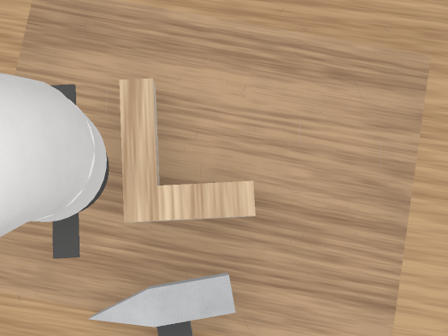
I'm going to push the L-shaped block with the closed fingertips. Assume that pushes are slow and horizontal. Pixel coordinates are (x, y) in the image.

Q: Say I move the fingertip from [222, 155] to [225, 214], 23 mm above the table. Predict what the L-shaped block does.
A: It slides, and turns clockwise by about 25° (seen from above).
